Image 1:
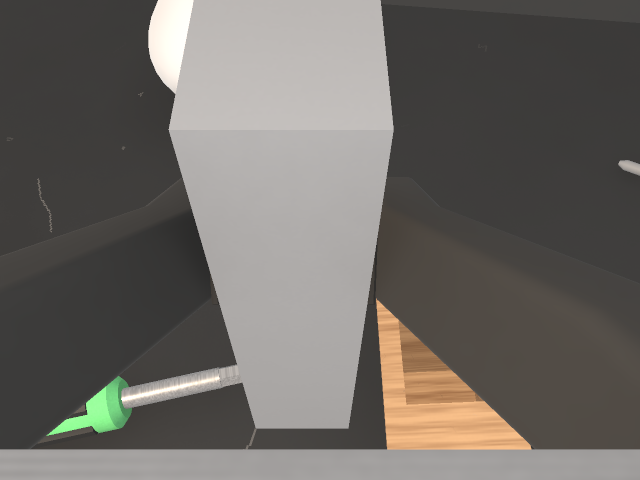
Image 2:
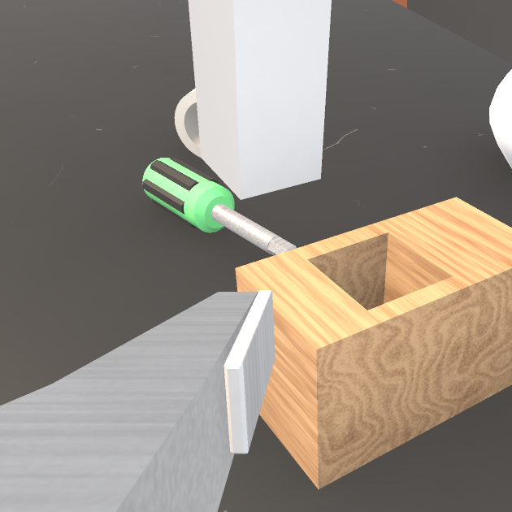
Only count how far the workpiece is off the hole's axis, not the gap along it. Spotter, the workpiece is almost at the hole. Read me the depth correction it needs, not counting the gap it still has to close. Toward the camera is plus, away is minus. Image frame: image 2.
+28.2 mm
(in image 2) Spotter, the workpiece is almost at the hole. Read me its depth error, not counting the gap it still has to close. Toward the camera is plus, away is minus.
-28.2 mm
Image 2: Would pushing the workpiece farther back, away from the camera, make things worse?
Yes
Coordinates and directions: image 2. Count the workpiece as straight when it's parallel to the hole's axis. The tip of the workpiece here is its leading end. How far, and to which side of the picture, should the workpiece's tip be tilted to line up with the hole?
3° to the right
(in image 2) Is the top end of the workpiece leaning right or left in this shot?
Right.
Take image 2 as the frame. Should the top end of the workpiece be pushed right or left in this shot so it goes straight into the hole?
Left.
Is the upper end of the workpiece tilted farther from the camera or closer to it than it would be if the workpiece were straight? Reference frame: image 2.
closer
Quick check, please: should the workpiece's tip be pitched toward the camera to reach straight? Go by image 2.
Yes
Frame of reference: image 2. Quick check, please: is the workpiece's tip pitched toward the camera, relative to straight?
No
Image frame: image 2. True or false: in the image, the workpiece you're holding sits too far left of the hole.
True
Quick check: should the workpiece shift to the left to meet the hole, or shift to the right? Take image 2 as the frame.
It should shift to the right.
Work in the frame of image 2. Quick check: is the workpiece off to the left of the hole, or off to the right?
It's off to the left.
